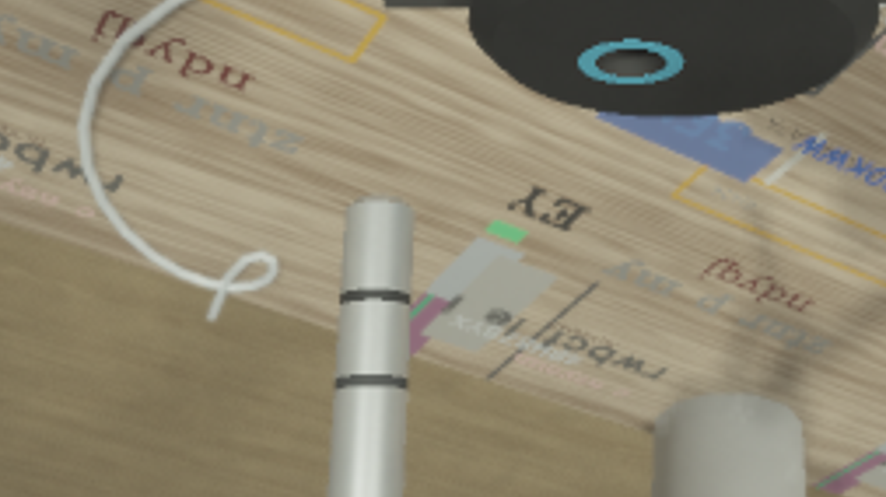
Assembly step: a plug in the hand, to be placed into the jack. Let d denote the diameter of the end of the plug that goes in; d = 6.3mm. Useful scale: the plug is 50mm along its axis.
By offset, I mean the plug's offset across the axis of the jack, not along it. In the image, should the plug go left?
No

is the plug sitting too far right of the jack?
no

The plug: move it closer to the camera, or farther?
Closer

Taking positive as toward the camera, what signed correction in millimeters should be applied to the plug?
+6.8 mm
